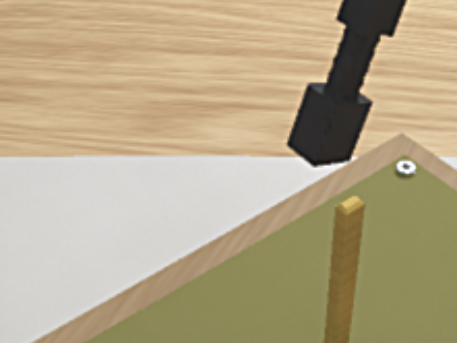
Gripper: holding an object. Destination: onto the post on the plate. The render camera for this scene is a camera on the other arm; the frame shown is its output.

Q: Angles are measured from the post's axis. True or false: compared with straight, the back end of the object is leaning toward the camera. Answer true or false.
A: false
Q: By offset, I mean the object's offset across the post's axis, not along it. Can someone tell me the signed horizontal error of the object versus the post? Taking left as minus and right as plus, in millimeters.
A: -7.2 mm
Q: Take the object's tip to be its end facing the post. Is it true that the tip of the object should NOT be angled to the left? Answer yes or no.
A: yes
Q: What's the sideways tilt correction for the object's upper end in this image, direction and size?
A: Left, 15°
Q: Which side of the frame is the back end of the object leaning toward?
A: Right
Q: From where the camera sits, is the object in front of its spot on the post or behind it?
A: behind
